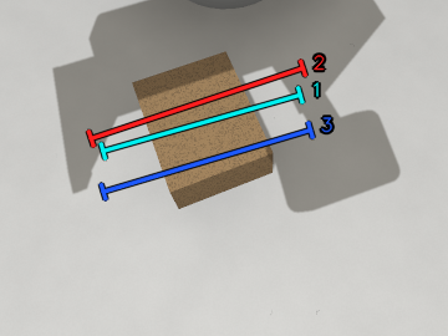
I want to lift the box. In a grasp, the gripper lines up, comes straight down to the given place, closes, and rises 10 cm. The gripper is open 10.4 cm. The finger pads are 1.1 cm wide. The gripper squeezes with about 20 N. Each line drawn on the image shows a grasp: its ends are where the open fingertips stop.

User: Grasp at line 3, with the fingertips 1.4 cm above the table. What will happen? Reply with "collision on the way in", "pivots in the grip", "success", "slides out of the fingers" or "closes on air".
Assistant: success
